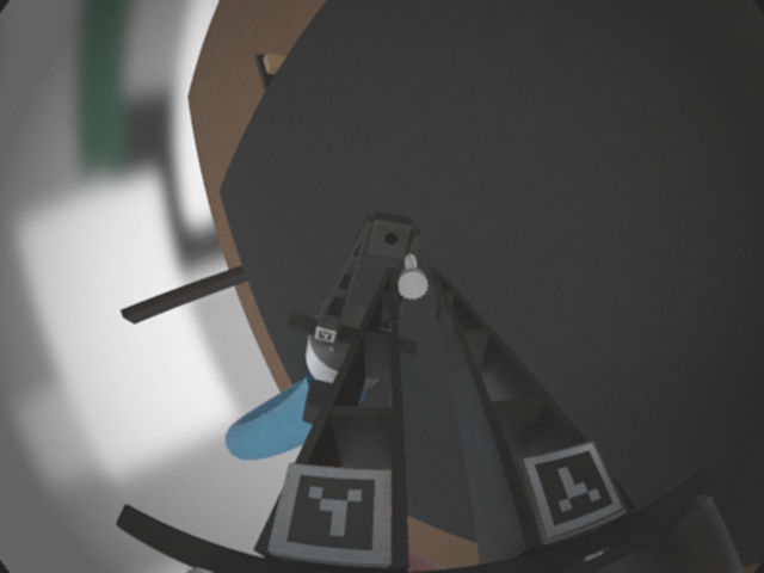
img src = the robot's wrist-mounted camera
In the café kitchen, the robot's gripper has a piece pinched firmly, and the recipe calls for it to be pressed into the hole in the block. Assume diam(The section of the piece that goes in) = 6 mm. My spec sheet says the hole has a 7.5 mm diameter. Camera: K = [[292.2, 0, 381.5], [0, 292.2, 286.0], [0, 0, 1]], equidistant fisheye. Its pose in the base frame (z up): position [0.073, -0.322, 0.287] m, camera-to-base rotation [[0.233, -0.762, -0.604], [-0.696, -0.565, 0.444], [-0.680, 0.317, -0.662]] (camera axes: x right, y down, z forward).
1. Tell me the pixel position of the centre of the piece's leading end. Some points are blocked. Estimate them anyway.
(410,258)
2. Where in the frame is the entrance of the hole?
(391,238)
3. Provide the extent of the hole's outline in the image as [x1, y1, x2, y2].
[384, 232, 397, 244]
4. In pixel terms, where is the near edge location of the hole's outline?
(390,232)
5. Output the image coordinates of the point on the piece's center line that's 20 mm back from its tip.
(411,273)
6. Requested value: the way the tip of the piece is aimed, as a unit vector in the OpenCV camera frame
[0.05, -0.45, 0.89]
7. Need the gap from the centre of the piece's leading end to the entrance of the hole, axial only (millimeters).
10
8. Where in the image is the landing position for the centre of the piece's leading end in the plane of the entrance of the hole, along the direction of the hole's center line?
(409,253)
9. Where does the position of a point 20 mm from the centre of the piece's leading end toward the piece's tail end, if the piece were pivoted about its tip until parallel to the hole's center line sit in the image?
(413,273)
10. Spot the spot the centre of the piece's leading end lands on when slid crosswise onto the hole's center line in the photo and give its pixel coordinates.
(391,244)
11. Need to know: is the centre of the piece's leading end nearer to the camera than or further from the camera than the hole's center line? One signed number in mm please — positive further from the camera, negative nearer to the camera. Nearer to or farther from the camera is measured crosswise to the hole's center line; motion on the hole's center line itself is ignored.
10
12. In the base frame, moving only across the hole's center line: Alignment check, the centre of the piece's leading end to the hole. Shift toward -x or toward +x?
+x
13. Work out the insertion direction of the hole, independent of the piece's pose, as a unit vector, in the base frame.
[-0.20, 0.64, -0.75]
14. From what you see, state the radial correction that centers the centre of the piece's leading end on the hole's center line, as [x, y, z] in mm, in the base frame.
[5.8, 10.5, 7.4]
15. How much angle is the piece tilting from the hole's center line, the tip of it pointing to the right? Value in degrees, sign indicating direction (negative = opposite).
2.0
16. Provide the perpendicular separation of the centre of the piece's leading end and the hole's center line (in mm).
14
